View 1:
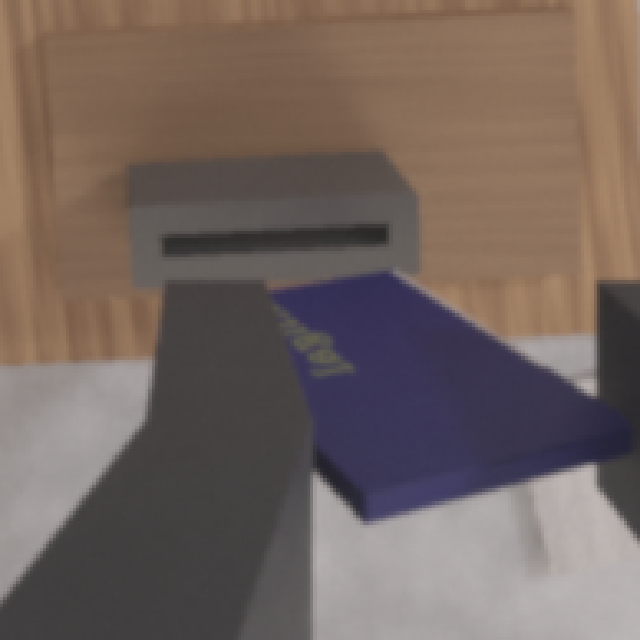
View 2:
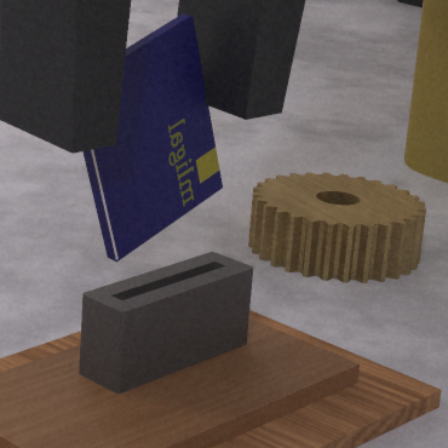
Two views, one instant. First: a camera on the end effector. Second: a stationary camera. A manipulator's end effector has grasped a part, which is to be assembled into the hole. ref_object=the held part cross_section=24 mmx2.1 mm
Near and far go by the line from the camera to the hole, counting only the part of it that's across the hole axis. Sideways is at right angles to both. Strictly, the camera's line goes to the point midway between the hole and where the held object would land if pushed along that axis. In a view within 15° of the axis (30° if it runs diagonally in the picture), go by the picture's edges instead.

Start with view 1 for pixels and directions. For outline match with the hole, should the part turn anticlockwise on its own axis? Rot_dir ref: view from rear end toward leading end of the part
Yes
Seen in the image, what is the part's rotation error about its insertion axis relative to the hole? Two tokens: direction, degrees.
clockwise 2.7
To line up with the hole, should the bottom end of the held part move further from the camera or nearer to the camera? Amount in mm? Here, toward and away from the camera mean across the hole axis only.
2 mm nearer
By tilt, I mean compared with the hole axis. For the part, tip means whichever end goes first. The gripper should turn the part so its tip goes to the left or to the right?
So the tip goes to the right.
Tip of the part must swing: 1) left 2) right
2
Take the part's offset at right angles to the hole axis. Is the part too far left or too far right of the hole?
left
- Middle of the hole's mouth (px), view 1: [275, 240]
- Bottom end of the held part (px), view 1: [288, 296]
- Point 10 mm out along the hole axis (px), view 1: [291, 281]
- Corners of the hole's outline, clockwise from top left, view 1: [160, 235], [389, 223], [390, 245], [161, 258]
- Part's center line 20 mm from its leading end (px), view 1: [410, 393]
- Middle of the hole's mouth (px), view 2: [170, 280]
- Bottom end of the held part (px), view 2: [166, 223]
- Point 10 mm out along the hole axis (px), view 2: [174, 222]
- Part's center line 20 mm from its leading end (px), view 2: [144, 117]
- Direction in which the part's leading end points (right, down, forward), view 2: [0.27, 0.84, 0.48]
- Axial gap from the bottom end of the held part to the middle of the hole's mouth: 9 mm
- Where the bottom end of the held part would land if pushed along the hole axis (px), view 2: [162, 276]
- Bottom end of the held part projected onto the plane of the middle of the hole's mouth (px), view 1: [273, 257]
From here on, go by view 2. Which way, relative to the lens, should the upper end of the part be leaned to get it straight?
Away from the lens
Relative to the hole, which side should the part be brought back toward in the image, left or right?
Right
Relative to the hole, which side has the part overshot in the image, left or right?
Left
